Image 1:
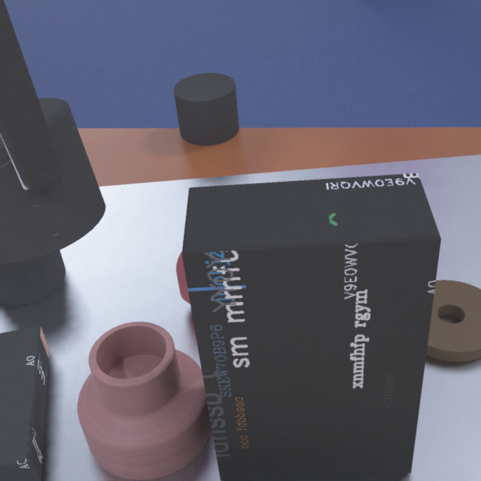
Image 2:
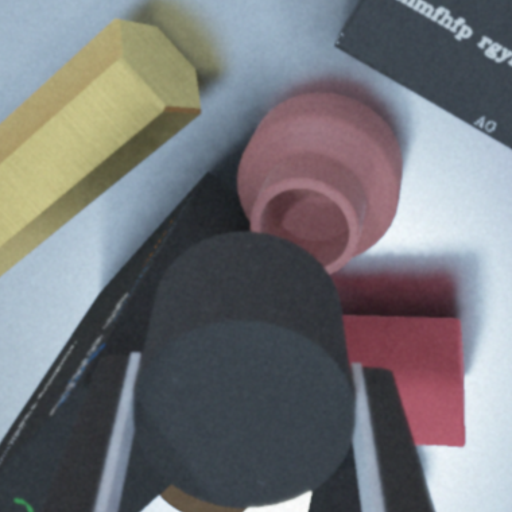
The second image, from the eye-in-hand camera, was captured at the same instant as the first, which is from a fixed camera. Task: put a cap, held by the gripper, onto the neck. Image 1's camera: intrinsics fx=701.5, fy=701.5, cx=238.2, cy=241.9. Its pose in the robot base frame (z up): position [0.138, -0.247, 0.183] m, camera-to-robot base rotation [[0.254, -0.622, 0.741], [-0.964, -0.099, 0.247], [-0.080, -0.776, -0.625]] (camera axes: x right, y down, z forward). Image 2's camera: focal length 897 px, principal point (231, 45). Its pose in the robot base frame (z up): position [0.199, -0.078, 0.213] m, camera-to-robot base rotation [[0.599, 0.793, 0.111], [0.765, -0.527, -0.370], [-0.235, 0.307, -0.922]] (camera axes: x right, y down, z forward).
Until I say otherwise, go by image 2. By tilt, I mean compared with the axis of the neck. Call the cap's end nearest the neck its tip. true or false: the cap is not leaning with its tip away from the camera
false
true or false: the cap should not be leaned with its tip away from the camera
true
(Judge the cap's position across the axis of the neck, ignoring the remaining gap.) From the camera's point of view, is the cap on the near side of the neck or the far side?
The near side.
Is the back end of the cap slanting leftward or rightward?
It slants rightward.
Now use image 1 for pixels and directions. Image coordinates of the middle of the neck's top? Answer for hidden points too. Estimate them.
(131, 351)
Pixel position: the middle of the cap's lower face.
(41, 226)
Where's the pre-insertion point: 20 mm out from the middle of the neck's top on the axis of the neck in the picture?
(119, 303)
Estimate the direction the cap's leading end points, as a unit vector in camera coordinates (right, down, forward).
[0.22, 0.84, 0.50]
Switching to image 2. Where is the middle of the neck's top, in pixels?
(304, 229)
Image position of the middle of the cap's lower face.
(247, 314)
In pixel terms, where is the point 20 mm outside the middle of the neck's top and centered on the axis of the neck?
(289, 275)
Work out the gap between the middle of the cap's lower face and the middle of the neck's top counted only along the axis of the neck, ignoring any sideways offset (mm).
56.5 mm
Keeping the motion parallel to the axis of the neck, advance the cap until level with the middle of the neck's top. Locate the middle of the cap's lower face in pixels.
(300, 173)
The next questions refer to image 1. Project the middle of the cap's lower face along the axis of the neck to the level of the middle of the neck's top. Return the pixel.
(90, 378)
